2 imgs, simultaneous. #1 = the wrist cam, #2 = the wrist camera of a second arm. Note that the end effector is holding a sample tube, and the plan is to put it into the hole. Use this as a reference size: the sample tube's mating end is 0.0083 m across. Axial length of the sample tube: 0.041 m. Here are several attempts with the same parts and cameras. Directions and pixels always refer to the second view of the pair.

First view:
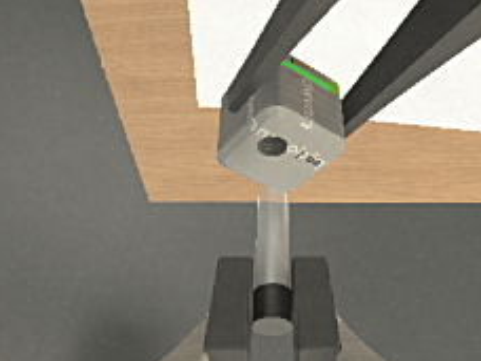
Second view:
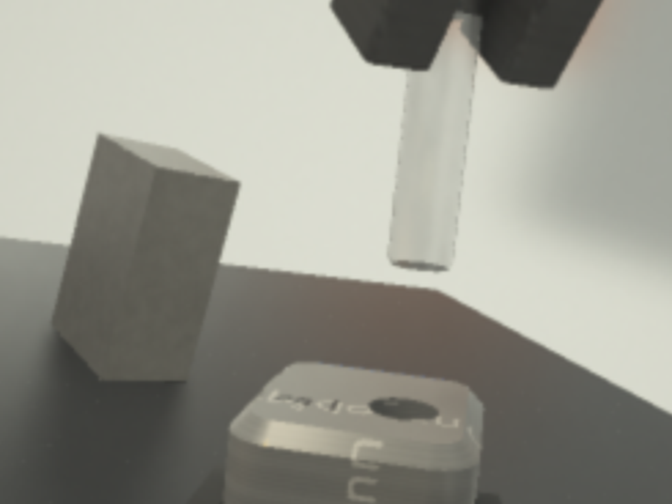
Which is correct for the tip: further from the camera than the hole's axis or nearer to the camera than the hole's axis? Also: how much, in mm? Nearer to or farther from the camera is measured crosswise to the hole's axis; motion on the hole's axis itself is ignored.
0 mm
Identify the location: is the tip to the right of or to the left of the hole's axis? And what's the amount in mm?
0 mm
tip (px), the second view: x=419, y=266
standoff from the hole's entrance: 19 mm

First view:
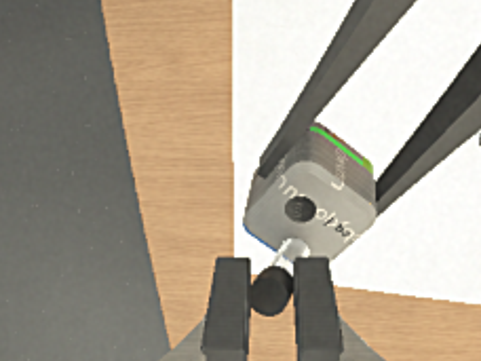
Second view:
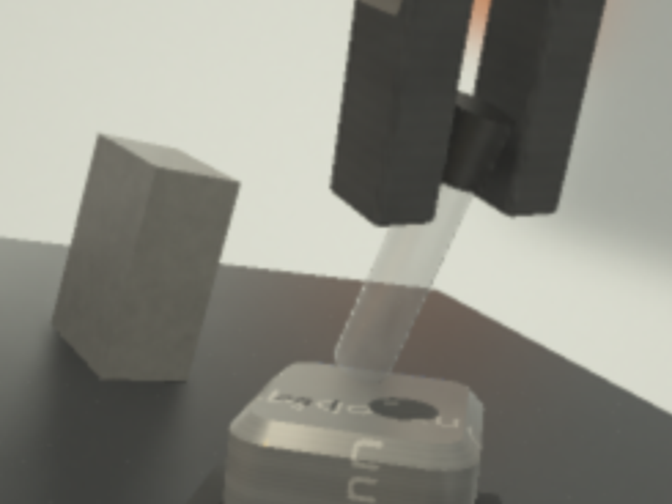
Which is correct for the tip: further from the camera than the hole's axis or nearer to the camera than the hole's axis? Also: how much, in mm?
12 mm further
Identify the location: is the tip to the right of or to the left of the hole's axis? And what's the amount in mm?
6 mm left
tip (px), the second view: x=360, y=367
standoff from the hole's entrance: 2 mm

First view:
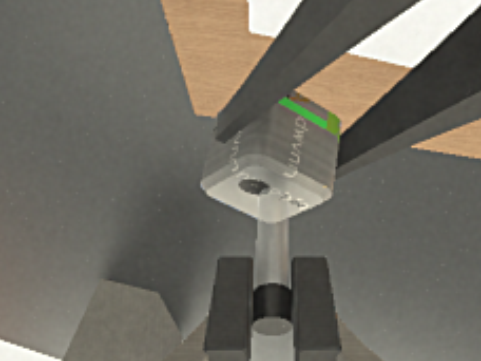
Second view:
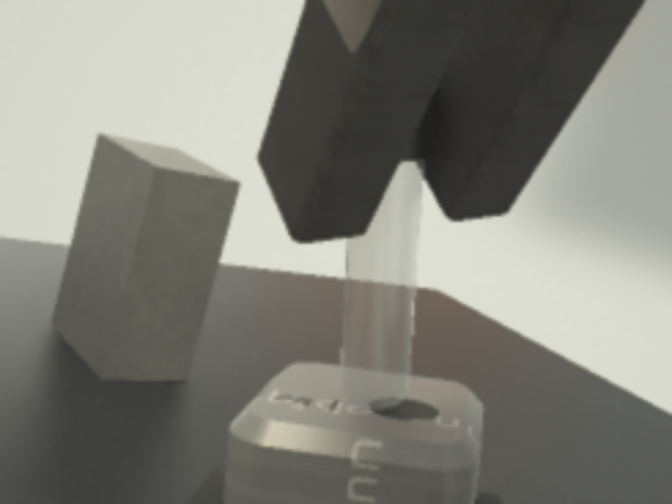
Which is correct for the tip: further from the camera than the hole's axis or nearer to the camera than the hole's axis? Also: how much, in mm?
4 mm nearer
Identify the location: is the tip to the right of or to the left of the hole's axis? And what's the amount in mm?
4 mm left
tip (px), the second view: x=374, y=393
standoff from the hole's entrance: 3 mm
